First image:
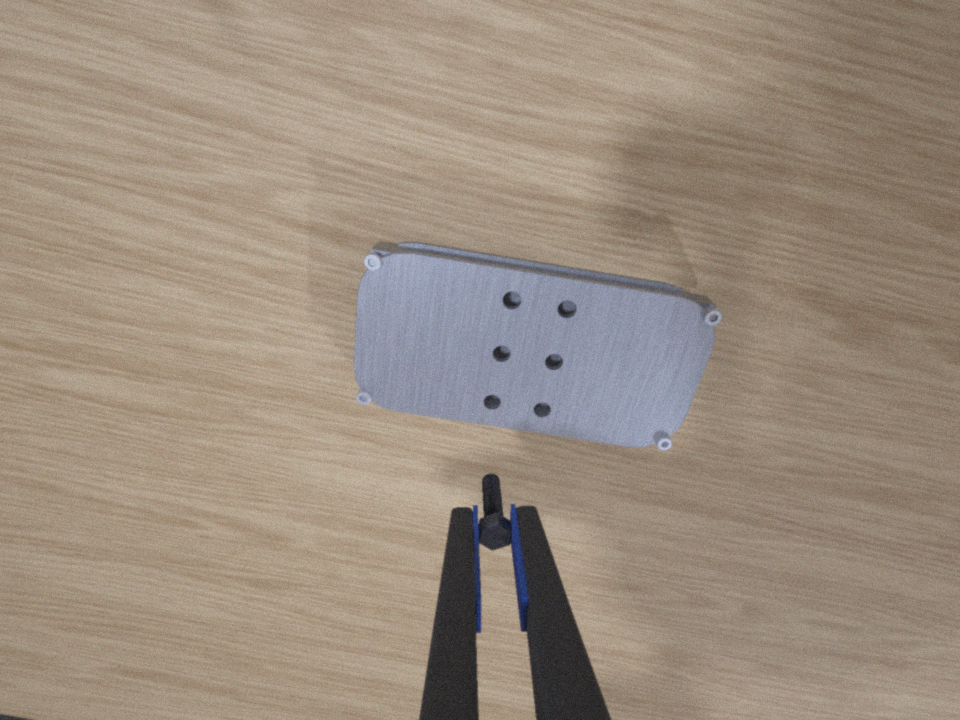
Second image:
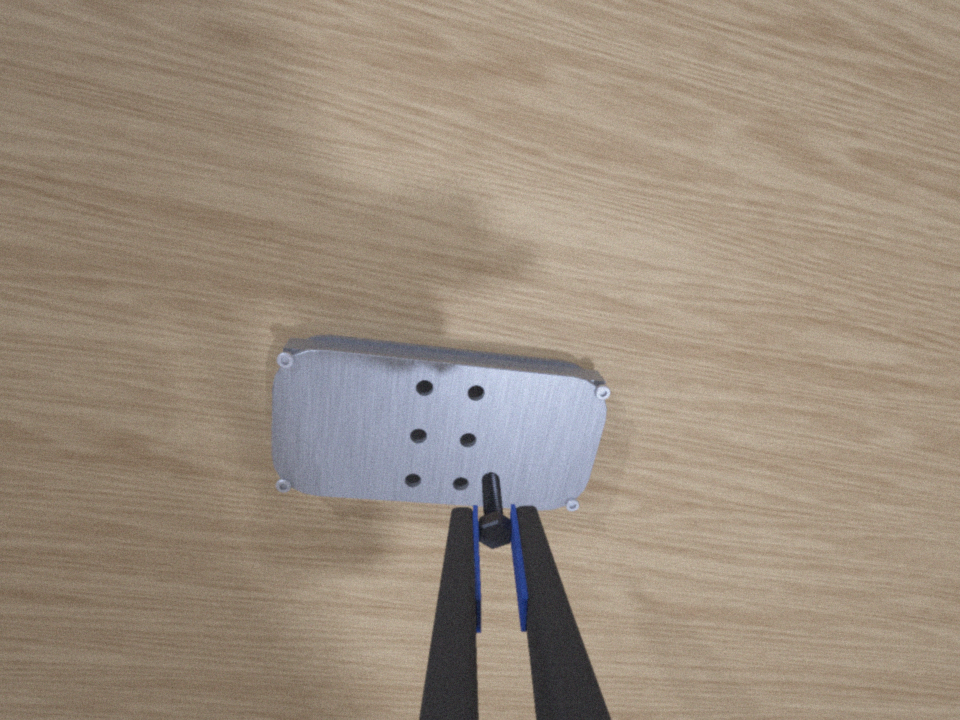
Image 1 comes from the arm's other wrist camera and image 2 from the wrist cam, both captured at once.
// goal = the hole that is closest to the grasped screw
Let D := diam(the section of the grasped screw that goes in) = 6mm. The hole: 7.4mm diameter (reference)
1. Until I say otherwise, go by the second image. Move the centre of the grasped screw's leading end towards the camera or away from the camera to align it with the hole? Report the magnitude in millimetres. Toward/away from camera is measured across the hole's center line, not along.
towards, 3.5 mm
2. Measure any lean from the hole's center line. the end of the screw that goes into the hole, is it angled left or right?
right
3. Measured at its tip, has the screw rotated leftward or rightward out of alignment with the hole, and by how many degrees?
Rightward, 3.9°
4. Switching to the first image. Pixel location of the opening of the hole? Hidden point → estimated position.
[492, 402]
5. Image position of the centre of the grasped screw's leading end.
[490, 480]
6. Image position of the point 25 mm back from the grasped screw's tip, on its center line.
[495, 536]
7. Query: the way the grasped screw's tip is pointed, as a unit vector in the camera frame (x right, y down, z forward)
[-0.03, -0.41, 0.91]
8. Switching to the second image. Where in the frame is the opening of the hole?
[476, 393]
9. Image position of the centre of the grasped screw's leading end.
[490, 479]
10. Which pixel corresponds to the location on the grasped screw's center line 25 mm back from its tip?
[495, 534]
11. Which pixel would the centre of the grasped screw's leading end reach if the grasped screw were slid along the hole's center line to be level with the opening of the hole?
[475, 400]
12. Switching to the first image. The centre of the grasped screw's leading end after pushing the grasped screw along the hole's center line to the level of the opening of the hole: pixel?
[492, 395]
